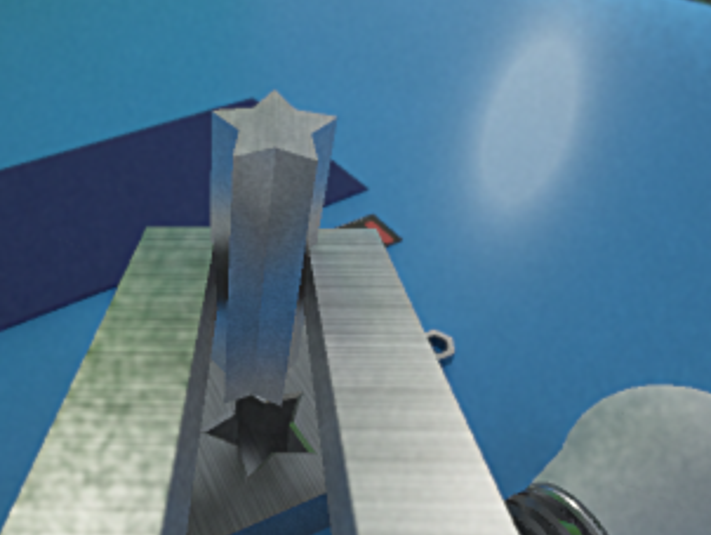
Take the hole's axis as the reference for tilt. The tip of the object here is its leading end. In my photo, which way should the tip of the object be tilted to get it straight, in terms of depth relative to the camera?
Toward the camera

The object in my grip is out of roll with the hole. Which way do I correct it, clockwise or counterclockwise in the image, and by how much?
Counterclockwise, by 25°.

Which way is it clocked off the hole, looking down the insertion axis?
Clockwise

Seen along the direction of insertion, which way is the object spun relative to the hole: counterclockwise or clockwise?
It's spun clockwise.

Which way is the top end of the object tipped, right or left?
It's tipped right.

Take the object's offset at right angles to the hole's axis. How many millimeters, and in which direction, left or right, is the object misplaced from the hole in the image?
1.7 mm, left
